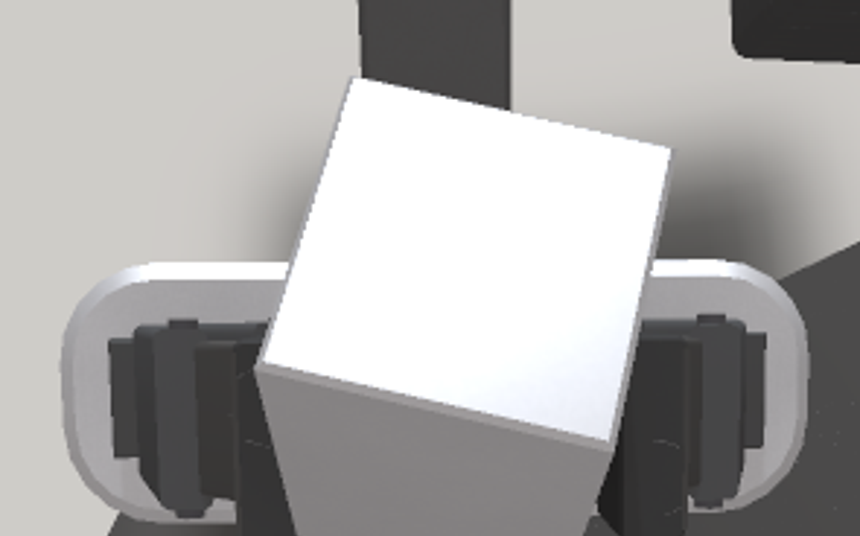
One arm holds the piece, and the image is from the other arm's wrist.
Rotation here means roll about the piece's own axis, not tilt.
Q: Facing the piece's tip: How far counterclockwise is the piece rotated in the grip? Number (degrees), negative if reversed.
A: -15
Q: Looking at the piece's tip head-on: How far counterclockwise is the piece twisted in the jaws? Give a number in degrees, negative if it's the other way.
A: -15
